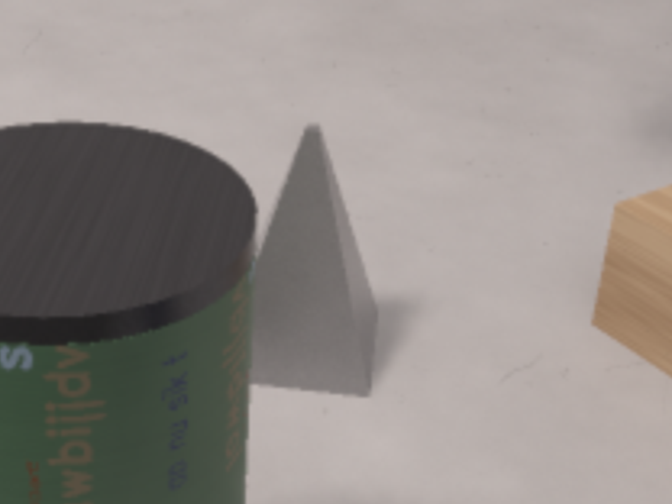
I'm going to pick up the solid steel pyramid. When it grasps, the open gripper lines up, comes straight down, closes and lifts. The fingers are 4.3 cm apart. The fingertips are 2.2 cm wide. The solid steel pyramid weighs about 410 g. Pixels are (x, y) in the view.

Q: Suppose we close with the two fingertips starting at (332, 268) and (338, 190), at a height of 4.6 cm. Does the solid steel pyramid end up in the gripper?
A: Yes
